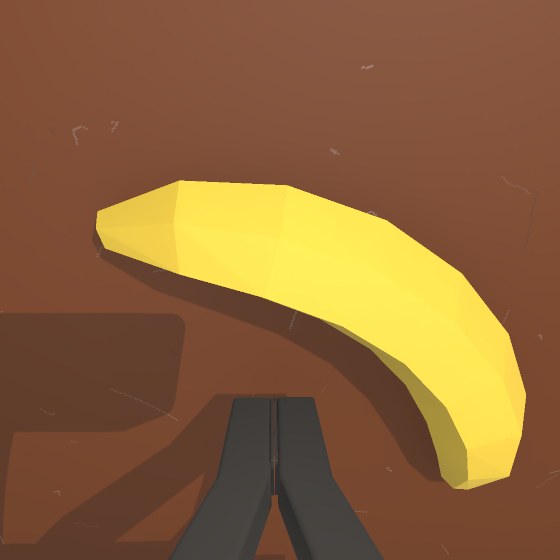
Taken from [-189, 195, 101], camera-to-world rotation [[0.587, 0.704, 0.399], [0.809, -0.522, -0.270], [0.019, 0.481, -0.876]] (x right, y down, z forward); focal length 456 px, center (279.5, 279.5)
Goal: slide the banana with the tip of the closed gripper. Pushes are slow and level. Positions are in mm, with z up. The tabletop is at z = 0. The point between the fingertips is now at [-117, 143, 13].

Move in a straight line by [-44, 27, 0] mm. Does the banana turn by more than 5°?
Yes.

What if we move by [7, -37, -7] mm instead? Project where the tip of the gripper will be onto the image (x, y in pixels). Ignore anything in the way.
[188, 465]
